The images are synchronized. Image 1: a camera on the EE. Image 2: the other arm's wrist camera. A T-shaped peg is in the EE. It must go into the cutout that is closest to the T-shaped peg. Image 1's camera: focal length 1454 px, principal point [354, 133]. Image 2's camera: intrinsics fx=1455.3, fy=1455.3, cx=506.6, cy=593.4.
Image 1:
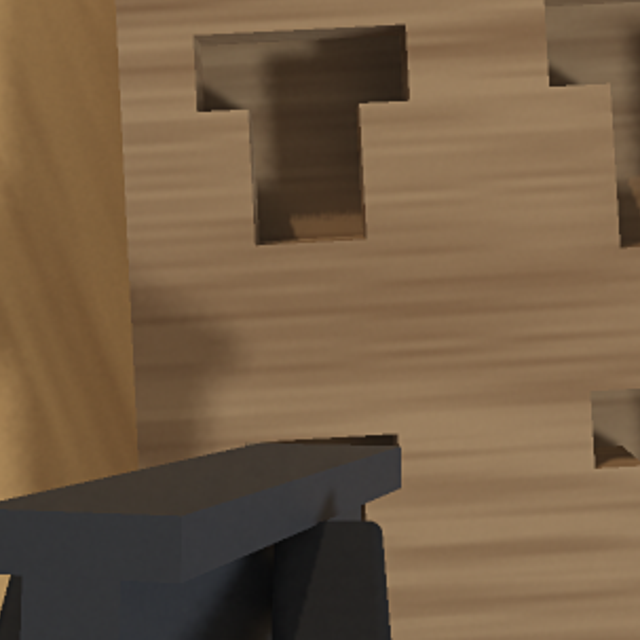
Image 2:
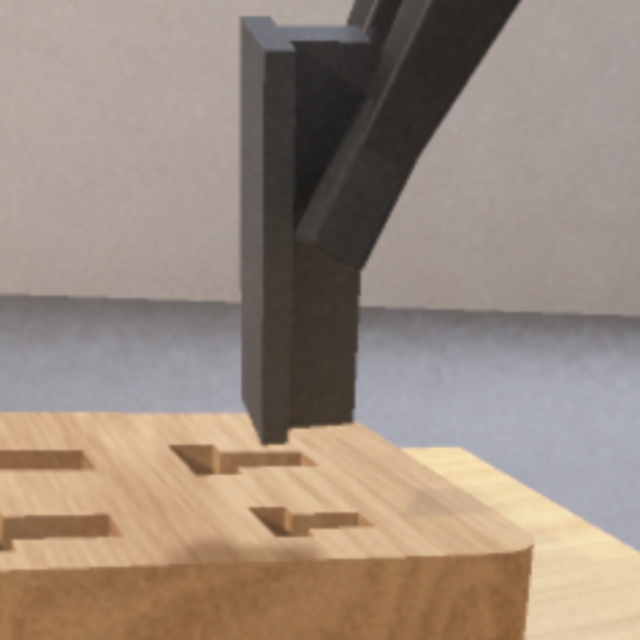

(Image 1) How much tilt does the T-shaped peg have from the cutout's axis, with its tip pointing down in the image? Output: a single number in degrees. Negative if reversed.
5
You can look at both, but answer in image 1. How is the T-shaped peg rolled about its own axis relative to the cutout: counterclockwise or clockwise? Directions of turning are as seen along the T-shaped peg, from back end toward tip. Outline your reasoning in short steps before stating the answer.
Across its tip, its midline runs from [328, 598] to [328, 444]
Matched to the cutout, that would run from [331, 598] to [325, 444]
So it's rolled about 2° clockwise
Final answer: Clockwise
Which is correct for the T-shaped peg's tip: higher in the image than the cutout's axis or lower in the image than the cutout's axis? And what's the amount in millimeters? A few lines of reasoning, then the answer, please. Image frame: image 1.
Tip at [328, 521], cutout at [325, 515]
Gap along the axis ≈ 18.1 mm
Pushed straight in, it lands at [327, 487]
Its miss has a component of 28.4 px up in the image
Scale that way ≈ 8.14 px/mm
Offset = 28.4 / 8.14 = 3.5 mm
Final answer: Higher, 3.5 mm
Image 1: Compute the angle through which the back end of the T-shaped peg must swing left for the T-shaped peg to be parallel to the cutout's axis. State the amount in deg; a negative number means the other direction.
-17
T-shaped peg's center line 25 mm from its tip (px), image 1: [252, 554]
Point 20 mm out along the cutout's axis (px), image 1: [327, 556]
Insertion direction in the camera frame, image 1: [-0.03, 0.03, 1.00]
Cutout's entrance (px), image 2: [315, 520]
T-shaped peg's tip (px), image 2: [300, 417]
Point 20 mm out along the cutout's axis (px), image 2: [321, 406]
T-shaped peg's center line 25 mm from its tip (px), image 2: [303, 279]
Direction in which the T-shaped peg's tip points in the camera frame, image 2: [-0.10, 0.81, 0.58]
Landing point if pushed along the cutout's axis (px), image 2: [295, 520]
